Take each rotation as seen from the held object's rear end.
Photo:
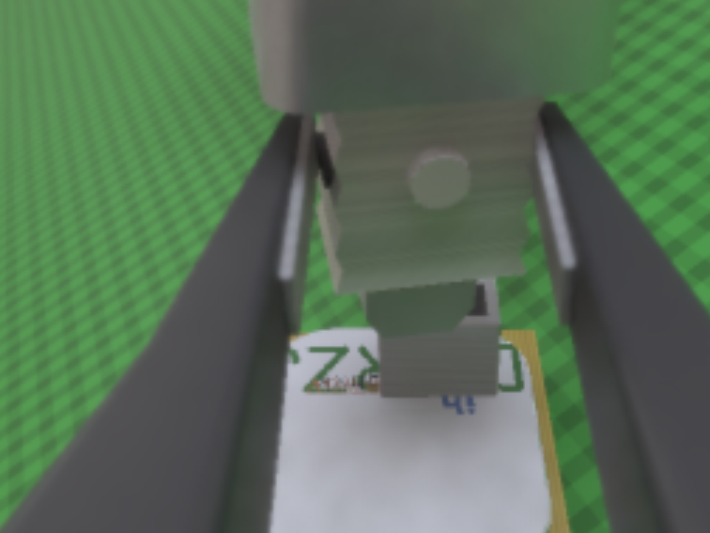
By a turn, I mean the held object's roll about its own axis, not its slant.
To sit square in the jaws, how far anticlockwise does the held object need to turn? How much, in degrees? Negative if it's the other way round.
-11
